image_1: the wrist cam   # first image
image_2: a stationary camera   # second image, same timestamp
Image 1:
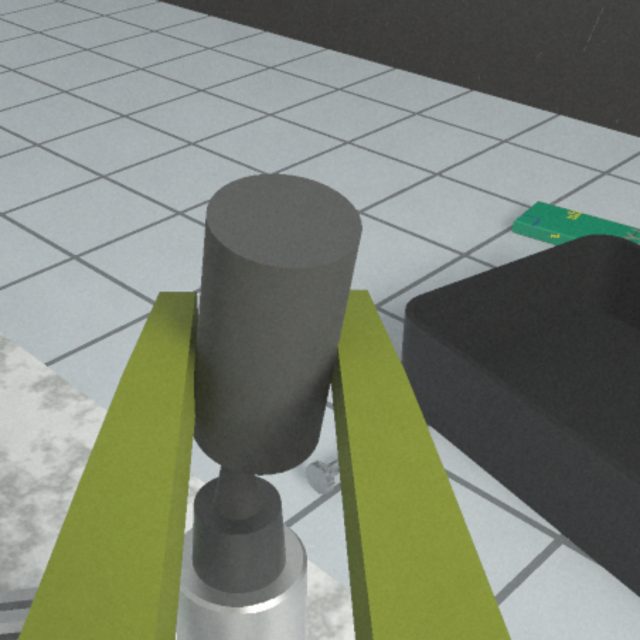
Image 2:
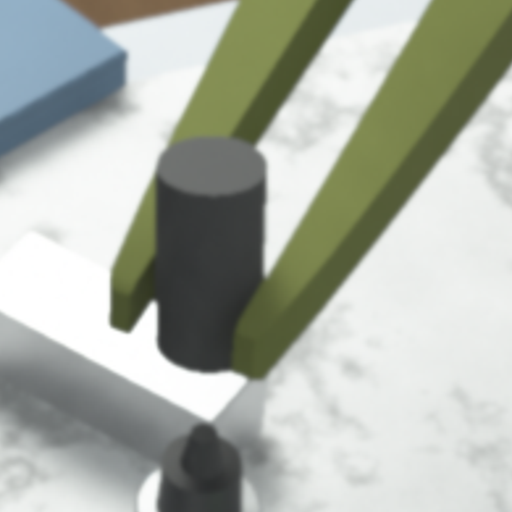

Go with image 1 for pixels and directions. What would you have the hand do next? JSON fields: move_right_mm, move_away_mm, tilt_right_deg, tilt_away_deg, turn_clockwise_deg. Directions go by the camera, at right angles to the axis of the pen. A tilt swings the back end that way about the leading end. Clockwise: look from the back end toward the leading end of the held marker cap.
{"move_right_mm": -2.6, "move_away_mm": 6.4, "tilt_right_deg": -6, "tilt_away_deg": 10, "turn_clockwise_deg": 0}
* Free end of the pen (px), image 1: [236, 464]
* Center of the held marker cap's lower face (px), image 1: [255, 425]
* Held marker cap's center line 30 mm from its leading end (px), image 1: [283, 224]
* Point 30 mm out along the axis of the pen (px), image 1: [229, 264]
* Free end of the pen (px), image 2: [204, 432]
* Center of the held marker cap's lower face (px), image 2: [208, 344]
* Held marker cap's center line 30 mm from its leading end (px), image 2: [211, 169]
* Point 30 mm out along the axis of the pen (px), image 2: [214, 290]
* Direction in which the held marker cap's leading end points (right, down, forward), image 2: [0.06, 0.84, 0.54]
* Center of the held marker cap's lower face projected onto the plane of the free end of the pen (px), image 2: [204, 397]
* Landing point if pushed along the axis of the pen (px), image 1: [257, 497]
